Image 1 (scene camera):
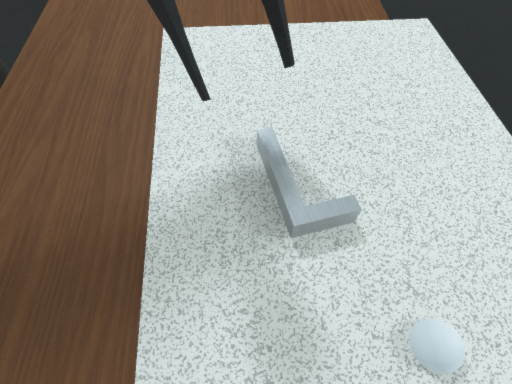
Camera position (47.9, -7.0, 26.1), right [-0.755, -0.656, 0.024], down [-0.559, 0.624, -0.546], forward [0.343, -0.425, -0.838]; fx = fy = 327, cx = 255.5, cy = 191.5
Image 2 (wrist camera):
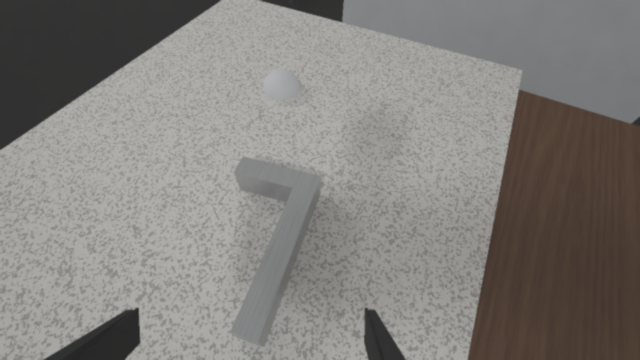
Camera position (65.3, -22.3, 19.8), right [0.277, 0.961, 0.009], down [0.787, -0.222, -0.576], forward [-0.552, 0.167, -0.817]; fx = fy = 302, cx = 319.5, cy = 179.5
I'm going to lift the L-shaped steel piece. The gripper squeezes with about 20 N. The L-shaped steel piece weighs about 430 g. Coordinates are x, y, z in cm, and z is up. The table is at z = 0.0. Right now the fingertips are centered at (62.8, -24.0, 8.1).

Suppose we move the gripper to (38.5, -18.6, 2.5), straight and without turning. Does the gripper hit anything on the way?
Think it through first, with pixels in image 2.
Path of the gripper's tip: (252, 325) to (279, 57)
Height above the table: 8.1 cm to 2.5 cm
Nothing is in the way.
Answer: No.

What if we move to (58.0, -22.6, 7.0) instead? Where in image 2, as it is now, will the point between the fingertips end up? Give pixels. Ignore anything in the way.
(269, 216)

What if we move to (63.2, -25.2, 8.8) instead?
(211, 346)

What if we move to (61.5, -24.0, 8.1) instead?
(247, 289)

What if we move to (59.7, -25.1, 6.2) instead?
(223, 269)
